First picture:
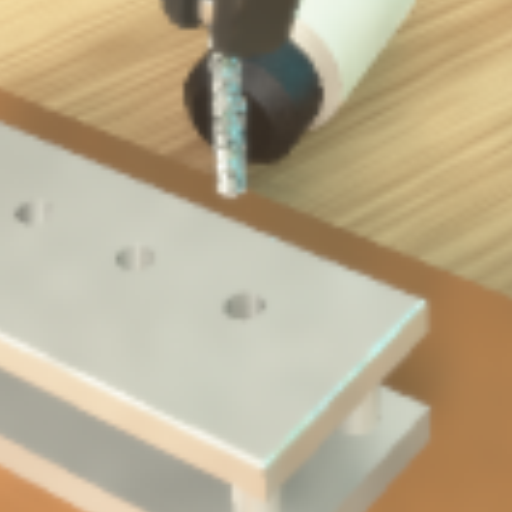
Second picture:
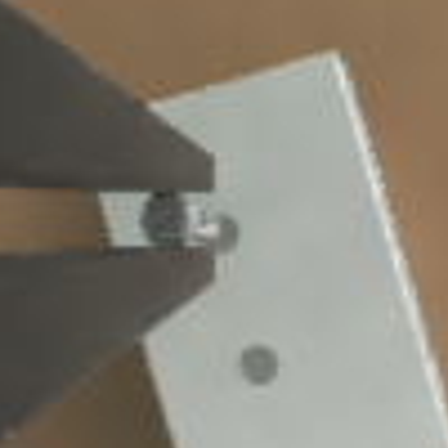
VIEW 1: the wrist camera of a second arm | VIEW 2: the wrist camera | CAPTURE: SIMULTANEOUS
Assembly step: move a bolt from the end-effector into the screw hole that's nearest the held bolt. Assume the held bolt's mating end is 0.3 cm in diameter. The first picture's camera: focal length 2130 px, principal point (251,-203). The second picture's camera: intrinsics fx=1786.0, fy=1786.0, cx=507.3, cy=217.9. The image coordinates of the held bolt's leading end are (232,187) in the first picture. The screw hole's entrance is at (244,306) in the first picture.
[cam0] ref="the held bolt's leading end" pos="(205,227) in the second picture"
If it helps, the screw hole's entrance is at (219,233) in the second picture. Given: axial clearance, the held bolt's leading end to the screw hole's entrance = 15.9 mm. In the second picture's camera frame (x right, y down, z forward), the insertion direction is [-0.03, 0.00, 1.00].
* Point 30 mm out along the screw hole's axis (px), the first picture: (225,61)
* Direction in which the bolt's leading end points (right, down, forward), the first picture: [0.04, 0.88, 0.47]
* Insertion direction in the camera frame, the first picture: [0.06, 0.89, 0.45]
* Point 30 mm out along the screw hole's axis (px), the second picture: (173,236)
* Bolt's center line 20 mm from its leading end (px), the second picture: (172,220)
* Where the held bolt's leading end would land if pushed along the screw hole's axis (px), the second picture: (227,226)
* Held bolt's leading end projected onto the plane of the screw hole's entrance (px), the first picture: (242,313)
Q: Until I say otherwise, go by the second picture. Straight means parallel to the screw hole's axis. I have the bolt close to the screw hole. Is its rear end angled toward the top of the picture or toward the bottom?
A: Top
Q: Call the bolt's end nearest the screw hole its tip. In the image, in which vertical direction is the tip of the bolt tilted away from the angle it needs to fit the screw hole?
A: Down
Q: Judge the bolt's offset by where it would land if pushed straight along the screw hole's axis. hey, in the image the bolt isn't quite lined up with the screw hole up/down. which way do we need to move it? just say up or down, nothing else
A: down
